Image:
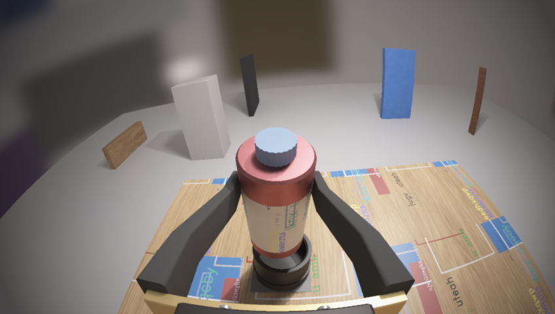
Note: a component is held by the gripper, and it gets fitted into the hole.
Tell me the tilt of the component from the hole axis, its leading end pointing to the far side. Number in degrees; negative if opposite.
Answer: +10
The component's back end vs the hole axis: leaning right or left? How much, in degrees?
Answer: 0 degrees
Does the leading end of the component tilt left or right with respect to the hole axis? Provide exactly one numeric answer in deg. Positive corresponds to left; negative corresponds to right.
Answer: 0
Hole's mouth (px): [282, 247]
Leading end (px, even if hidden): [276, 236]
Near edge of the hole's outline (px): [282, 268]
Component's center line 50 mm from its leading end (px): [276, 210]
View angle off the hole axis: 36 degrees
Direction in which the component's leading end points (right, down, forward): [0.00, 0.75, 0.66]
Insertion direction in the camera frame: [0.00, 0.86, 0.51]
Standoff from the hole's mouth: 24 mm
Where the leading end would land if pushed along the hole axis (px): [276, 248]
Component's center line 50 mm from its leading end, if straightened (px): [276, 203]
